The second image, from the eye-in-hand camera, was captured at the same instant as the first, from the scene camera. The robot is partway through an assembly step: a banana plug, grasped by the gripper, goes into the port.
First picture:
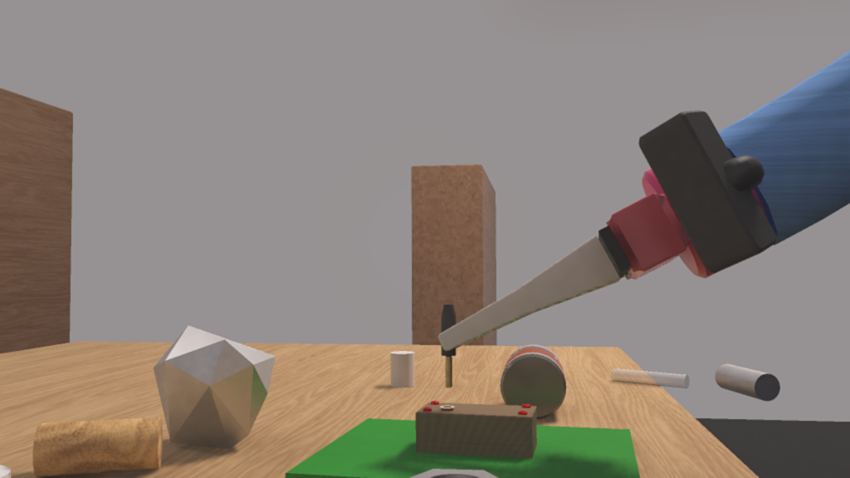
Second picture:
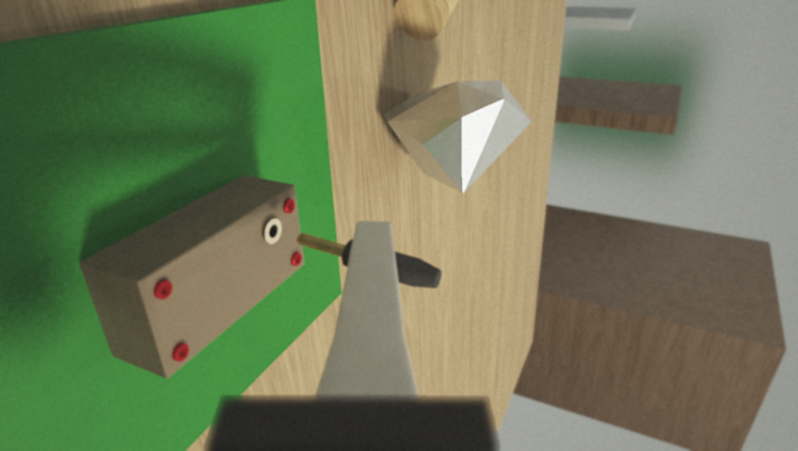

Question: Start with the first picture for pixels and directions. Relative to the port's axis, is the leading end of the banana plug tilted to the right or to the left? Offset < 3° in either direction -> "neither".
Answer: neither

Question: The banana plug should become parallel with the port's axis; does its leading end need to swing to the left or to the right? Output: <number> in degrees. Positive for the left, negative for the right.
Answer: -0.2

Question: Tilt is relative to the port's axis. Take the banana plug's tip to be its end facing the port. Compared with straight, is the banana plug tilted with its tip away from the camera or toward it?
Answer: It's tilted with its tip toward the camera.

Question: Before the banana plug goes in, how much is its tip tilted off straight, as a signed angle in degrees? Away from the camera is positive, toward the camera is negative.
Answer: -3.5°

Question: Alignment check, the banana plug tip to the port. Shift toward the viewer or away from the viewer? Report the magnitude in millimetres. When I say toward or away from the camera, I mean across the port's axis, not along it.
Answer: 0.6 mm away

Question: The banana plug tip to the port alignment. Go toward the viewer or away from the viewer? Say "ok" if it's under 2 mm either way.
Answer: ok
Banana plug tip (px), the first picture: [448, 387]
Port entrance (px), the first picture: [447, 406]
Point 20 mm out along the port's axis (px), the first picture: [447, 371]
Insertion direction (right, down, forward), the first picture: [0.00, 1.00, -0.04]
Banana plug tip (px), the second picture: [299, 238]
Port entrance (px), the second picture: [273, 231]
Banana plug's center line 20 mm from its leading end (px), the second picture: [354, 254]
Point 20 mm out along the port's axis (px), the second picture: [325, 243]
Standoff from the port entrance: 11.0 mm
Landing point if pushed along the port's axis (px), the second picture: [271, 231]
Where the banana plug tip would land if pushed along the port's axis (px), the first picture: [448, 407]

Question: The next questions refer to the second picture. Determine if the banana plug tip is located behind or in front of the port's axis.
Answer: In front
